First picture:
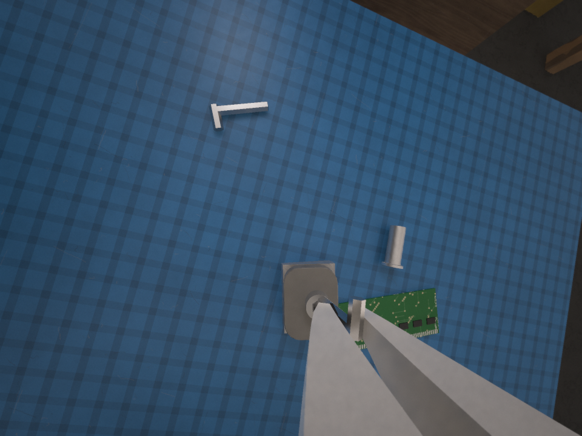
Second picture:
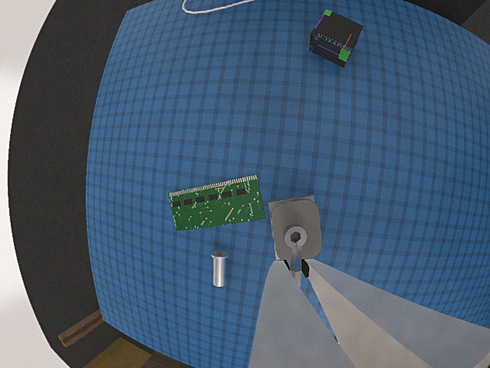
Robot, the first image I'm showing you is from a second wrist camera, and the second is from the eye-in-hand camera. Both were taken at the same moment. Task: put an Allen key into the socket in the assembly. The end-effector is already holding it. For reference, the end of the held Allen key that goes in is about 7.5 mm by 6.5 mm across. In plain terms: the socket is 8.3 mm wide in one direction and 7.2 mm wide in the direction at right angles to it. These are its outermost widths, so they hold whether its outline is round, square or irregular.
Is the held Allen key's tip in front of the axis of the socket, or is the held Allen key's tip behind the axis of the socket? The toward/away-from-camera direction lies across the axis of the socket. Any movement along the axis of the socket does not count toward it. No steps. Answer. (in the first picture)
In front
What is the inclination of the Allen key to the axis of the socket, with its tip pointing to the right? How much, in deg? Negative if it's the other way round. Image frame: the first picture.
-13
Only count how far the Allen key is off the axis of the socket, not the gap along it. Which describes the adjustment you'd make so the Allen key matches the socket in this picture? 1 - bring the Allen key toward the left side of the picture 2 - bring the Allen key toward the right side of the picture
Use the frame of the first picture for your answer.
1
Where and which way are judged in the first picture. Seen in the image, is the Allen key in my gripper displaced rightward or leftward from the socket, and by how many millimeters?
Rightward, 3.5 mm
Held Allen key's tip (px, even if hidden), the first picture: [322, 301]
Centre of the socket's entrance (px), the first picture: [318, 307]
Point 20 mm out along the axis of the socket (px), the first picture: [323, 320]
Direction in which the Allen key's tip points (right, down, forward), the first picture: [-0.23, 0.04, 0.97]
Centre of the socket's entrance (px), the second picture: [295, 237]
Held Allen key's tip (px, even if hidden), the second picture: [296, 248]
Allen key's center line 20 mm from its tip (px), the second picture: [296, 260]
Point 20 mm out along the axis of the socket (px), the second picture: [302, 245]
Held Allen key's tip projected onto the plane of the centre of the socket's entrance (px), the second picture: [294, 245]
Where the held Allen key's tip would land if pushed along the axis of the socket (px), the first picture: [320, 297]
